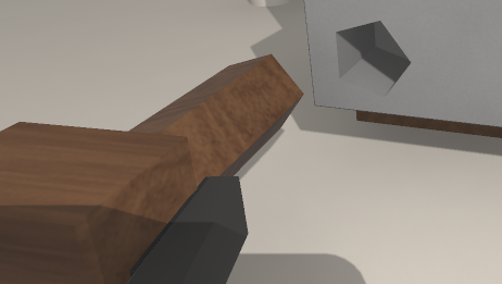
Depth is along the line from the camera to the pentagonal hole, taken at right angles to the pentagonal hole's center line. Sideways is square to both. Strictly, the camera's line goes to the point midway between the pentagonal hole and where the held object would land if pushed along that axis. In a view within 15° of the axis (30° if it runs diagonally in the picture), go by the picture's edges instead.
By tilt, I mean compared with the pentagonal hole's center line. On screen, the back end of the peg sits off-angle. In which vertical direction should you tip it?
Up

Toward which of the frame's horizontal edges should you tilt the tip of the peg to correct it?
Toward the bottom edge

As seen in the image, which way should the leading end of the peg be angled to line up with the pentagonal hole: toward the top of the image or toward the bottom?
bottom

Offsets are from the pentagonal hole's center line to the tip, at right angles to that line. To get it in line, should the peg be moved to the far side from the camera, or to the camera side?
To the camera side, 27.9 mm.

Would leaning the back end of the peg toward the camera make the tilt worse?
Yes
